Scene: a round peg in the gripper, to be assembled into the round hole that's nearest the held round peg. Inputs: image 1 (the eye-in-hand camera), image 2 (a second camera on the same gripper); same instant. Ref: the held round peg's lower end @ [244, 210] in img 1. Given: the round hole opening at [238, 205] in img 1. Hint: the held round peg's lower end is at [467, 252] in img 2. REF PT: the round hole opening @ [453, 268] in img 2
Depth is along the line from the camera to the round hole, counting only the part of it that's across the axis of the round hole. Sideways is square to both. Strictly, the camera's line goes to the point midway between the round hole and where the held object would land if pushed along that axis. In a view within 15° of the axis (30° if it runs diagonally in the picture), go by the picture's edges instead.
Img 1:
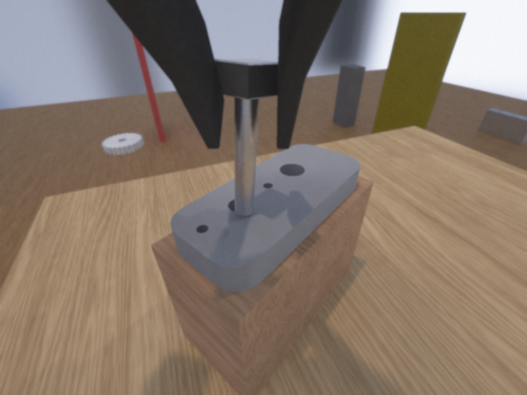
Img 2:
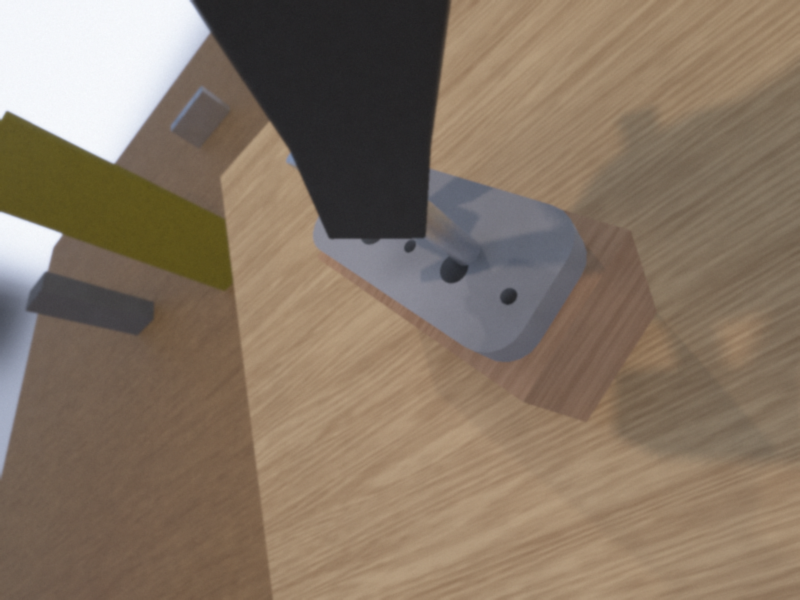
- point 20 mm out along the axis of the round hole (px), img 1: [235, 165]
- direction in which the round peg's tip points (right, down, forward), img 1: [-0.05, 0.86, 0.51]
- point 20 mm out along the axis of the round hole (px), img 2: [418, 241]
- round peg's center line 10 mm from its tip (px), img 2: [448, 237]
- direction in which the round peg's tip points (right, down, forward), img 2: [0.65, 0.34, 0.68]
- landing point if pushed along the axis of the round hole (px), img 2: [469, 254]
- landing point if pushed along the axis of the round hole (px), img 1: [244, 212]

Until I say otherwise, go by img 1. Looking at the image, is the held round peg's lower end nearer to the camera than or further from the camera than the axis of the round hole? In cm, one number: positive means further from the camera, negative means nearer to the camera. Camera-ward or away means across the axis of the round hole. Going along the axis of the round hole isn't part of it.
-0.59

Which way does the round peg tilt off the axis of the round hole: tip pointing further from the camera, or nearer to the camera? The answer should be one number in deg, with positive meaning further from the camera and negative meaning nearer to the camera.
-4

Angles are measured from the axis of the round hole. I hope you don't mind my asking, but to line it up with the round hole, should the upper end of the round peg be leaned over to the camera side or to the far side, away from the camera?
Camera side
